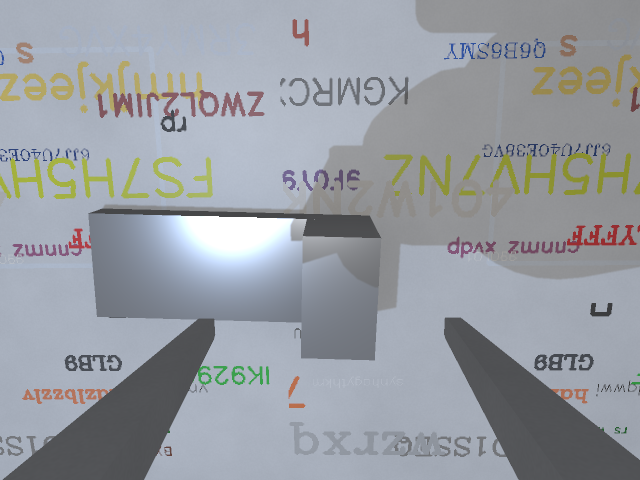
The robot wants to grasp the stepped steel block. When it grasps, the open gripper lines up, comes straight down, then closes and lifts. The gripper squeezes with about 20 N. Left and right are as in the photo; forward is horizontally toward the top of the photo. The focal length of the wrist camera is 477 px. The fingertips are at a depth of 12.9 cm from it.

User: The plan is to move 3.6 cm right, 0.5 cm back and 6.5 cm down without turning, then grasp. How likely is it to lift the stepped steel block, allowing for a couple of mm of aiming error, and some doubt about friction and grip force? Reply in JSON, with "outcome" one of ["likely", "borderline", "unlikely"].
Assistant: {"outcome": "unlikely"}
